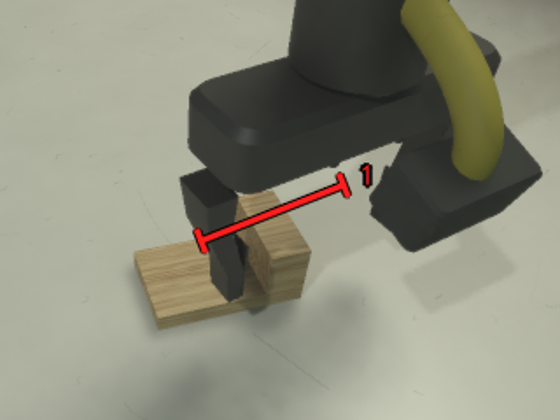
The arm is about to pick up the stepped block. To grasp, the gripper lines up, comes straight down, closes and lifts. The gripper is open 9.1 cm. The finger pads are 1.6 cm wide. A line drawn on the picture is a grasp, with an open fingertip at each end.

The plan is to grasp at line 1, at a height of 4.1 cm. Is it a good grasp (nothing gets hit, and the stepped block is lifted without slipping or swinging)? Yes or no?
No
